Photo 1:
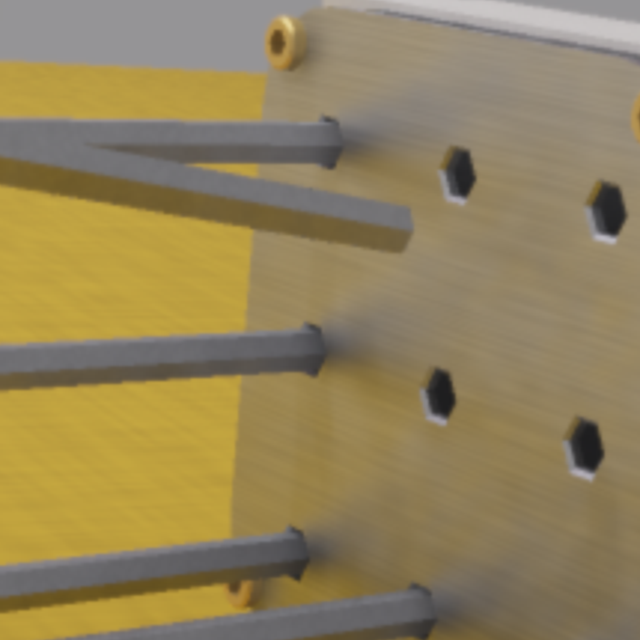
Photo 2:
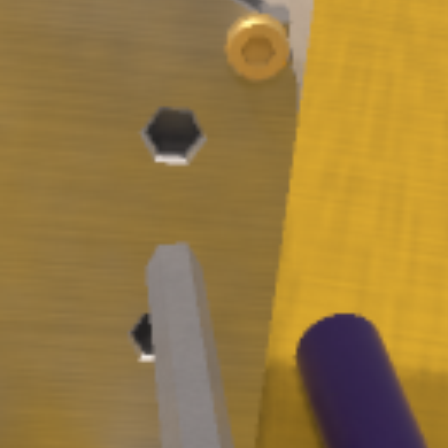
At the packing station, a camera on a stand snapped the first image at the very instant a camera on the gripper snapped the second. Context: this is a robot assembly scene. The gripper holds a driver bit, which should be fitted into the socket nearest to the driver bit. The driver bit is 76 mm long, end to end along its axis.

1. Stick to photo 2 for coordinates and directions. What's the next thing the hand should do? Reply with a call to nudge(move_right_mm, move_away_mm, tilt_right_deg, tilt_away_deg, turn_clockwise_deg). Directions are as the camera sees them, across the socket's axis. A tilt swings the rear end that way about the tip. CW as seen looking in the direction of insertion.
nudge(0.3, -1.5, -2, 9, 6)
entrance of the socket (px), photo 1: [605, 211]
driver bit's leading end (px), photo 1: [399, 229]
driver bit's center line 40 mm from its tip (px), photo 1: [48, 166]
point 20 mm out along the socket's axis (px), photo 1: [455, 214]
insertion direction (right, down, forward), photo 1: [0.73, 0.00, 0.68]
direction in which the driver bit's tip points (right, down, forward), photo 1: [0.69, 0.16, 0.71]
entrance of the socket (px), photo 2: [173, 136]
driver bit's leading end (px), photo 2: [173, 266]
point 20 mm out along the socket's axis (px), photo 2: [175, 220]
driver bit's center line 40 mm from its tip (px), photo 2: [197, 441]
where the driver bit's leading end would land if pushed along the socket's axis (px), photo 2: [171, 149]
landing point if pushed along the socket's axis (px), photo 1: [603, 225]
